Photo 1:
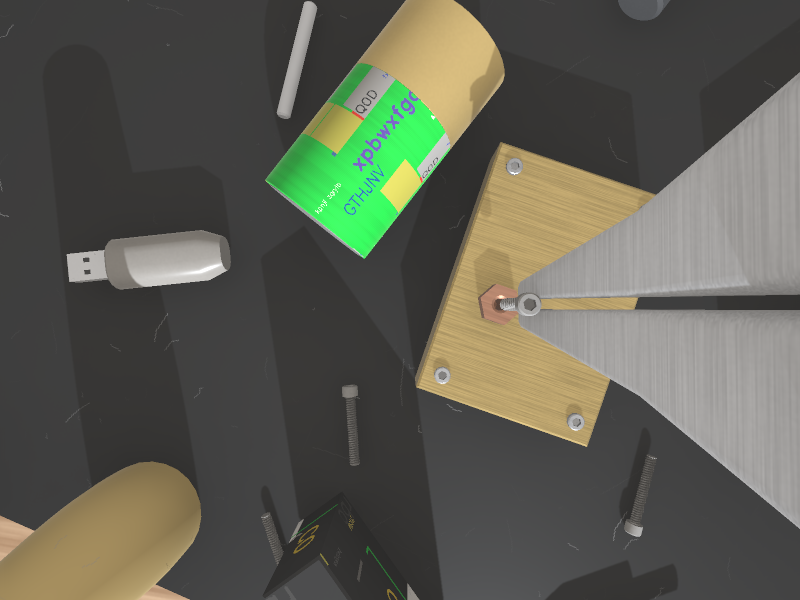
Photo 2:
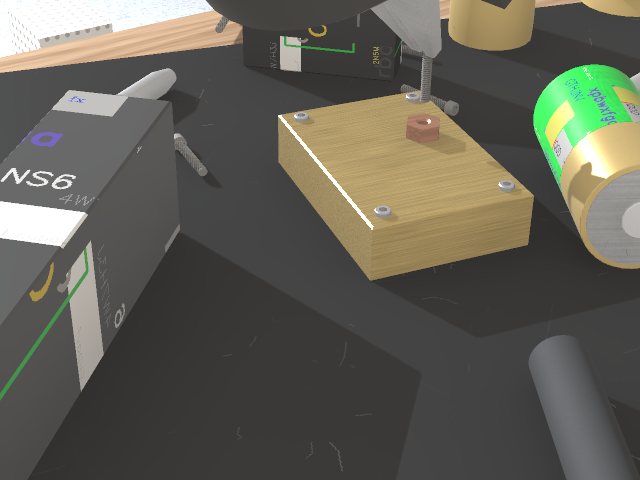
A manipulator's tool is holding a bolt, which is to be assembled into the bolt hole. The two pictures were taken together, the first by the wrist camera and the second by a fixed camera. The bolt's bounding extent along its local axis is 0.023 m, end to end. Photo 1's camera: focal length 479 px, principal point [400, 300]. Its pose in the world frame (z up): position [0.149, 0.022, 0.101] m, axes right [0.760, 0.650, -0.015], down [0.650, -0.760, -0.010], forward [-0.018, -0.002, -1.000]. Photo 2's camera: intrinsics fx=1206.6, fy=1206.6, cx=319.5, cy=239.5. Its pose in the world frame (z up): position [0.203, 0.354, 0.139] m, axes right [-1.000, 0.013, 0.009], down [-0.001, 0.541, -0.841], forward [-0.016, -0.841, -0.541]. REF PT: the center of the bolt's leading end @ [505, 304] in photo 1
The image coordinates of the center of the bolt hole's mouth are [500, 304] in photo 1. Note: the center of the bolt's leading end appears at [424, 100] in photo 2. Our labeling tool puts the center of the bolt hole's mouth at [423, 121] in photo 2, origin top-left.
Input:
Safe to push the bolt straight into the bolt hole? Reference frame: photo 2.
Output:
Yes. It's lined up and straight, so push it straight in.
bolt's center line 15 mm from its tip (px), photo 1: [520, 304]
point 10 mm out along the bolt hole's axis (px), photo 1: [508, 304]
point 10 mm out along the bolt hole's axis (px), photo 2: [425, 90]
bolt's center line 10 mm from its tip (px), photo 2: [426, 69]
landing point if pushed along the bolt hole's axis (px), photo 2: [423, 121]
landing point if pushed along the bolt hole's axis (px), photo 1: [500, 304]
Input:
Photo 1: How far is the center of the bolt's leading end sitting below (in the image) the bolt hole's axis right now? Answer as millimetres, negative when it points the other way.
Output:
0
